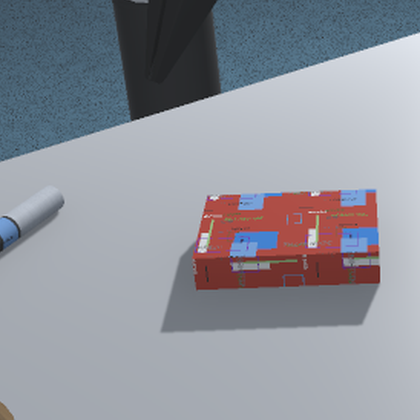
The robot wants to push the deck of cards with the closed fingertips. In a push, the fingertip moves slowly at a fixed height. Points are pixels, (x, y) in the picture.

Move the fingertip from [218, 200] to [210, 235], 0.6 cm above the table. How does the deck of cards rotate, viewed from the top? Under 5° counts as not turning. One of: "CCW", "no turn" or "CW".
CCW
